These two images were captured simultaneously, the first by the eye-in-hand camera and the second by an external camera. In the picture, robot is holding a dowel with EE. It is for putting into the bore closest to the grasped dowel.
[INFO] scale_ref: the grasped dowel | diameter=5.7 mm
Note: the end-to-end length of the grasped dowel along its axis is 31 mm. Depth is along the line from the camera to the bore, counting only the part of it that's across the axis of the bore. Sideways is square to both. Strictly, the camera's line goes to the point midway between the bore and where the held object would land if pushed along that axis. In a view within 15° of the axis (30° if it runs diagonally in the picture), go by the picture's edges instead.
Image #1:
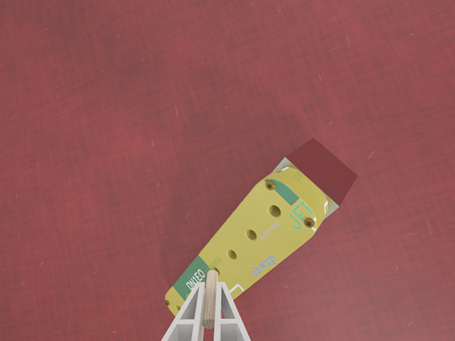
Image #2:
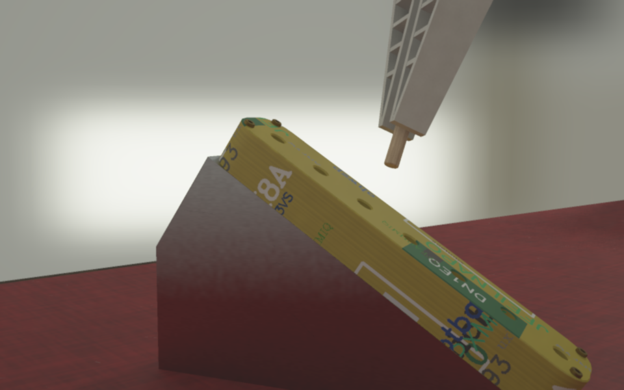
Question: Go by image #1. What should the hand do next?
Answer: Swing the dowel's tail end 25 degrees left and 25 degrees to the far side, pivoting on its tip. Then push it straight in.
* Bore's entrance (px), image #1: x=231, y=255
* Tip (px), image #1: x=212, y=274
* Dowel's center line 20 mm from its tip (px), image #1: x=210, y=303
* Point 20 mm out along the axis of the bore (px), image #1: x=210, y=276
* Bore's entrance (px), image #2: x=364, y=204
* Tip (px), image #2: x=390, y=166
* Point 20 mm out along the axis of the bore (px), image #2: x=393, y=161
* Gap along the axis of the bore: 18 mm
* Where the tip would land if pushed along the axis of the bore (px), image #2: x=365, y=204
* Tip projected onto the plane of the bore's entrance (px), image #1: x=231, y=255

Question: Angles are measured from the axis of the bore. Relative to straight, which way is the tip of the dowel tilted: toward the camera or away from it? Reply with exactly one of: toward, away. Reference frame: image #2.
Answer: toward

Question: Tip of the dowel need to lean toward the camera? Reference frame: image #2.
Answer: No
